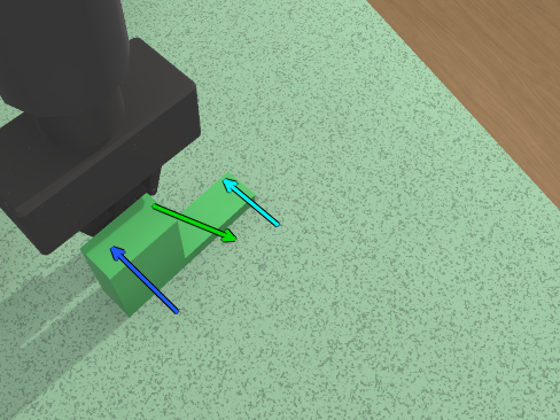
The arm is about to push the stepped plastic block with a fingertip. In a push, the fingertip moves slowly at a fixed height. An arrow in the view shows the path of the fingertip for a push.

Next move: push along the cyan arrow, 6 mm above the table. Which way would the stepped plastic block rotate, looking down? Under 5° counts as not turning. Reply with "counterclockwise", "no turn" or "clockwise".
counterclockwise
